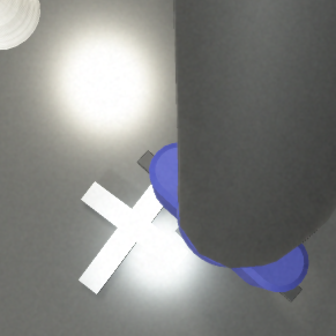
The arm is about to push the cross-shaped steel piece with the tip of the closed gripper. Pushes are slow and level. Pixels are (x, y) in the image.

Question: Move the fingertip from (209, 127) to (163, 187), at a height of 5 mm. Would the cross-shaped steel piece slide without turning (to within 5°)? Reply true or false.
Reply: true
